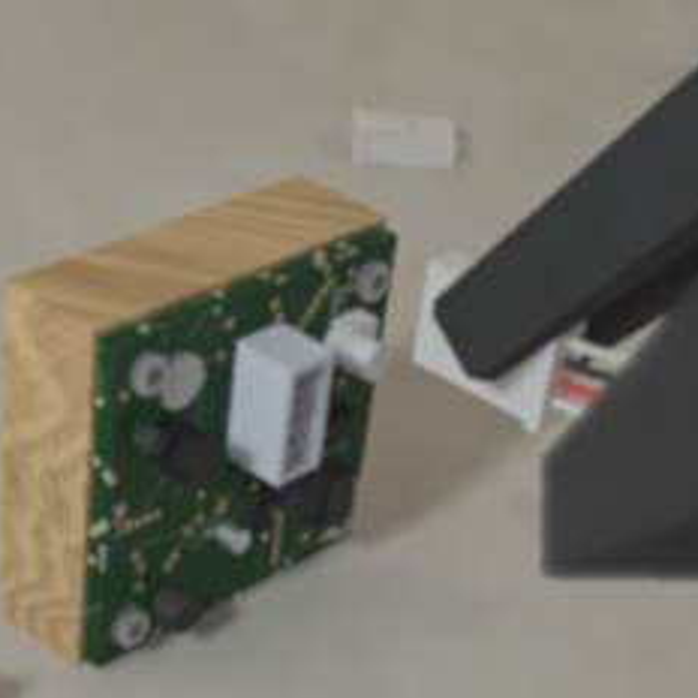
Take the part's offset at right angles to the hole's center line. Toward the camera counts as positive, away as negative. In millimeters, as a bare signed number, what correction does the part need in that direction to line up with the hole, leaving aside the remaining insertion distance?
4
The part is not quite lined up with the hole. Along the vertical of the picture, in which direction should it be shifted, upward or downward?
Downward
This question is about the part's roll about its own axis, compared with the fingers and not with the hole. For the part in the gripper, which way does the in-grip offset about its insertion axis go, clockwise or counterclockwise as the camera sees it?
counterclockwise
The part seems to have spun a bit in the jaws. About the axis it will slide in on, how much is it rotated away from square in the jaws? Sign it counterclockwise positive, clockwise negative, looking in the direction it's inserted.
26°
